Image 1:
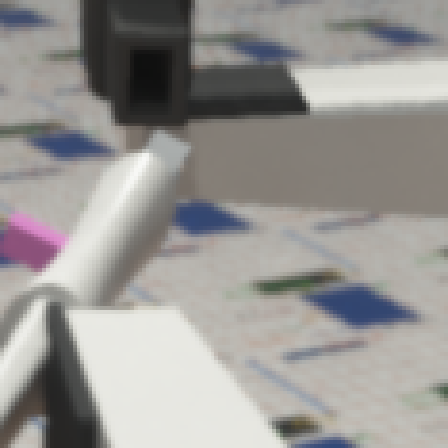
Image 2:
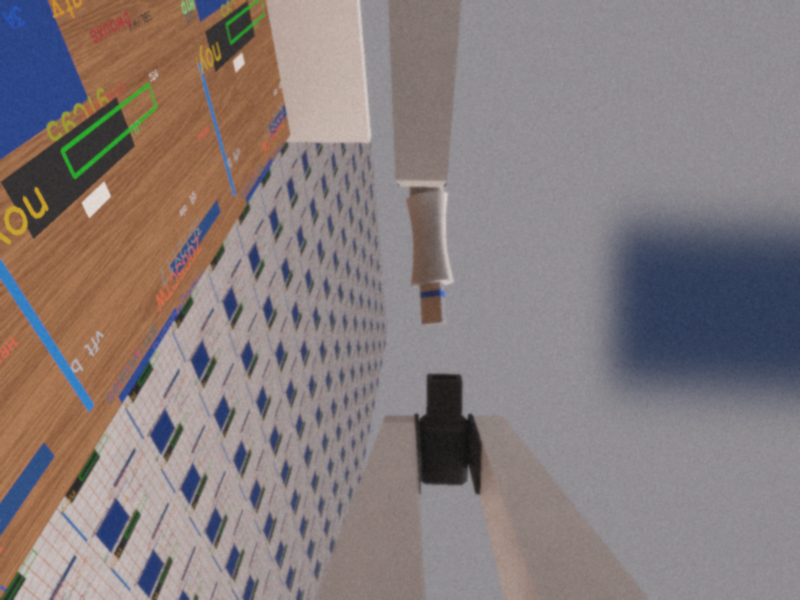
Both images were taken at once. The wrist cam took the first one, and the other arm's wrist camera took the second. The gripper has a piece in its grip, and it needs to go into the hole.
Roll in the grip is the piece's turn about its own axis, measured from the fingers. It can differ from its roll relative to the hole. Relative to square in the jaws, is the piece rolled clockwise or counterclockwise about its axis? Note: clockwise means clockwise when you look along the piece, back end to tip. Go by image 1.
Clockwise

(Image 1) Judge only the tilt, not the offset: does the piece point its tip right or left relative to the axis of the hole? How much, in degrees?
Right, 20°

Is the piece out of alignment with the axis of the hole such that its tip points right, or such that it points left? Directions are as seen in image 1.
Right

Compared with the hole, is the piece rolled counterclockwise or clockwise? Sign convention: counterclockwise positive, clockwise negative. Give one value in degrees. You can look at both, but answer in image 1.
-19

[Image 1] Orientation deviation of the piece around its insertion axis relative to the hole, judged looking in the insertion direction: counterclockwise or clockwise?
clockwise

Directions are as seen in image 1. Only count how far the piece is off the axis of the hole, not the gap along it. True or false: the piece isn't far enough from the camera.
False

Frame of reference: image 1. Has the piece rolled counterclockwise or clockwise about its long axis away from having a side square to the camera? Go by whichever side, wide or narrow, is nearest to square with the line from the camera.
Counterclockwise
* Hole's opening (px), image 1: (151, 81)
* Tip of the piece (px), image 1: (164, 163)
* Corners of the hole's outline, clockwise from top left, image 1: (129, 47), (173, 48), (172, 114), (128, 114)
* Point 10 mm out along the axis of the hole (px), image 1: (162, 123)
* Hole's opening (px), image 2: (444, 377)
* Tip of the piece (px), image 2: (434, 324)
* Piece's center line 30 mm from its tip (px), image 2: (426, 196)
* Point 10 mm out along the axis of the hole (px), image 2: (445, 333)
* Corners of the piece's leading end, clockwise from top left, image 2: (421, 324), (442, 322), (446, 323), (426, 325)
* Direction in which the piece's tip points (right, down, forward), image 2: [0.05, 0.98, -0.20]
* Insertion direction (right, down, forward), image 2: [0.00, 0.99, 0.15]
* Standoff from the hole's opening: 12.1 mm
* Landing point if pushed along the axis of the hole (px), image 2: (433, 376)
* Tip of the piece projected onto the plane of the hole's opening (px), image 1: (151, 110)
